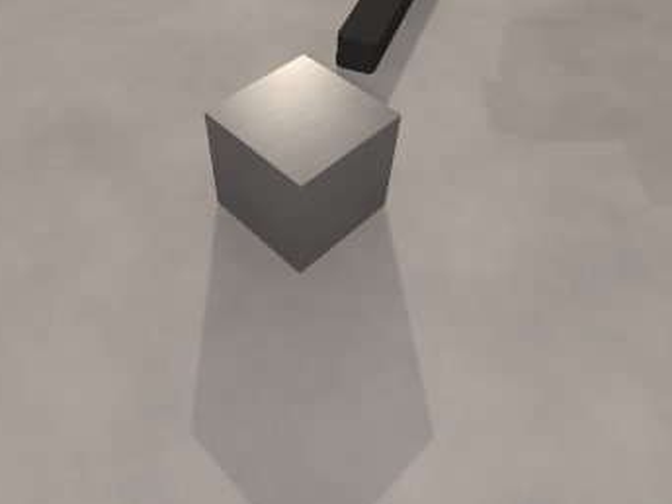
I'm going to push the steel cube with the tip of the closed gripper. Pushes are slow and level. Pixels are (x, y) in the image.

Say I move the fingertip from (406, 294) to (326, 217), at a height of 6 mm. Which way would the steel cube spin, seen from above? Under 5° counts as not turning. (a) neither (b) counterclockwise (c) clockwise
a
